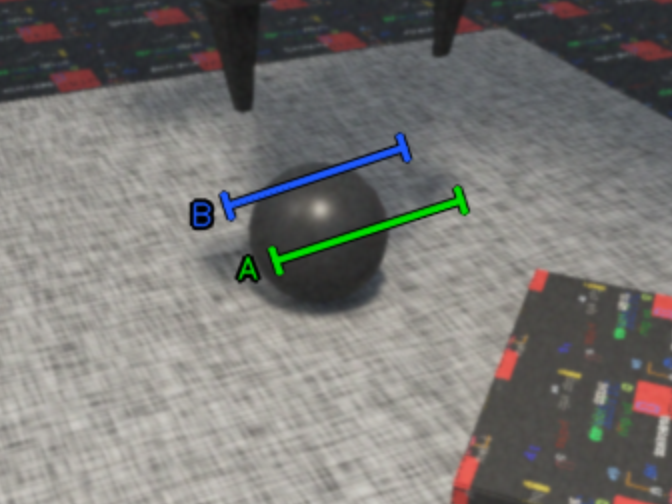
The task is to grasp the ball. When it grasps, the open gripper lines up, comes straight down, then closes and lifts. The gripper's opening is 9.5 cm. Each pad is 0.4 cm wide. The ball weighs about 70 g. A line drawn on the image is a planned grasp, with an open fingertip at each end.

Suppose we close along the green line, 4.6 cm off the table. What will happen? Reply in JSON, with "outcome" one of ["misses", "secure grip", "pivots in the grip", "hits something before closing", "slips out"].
{"outcome": "misses"}
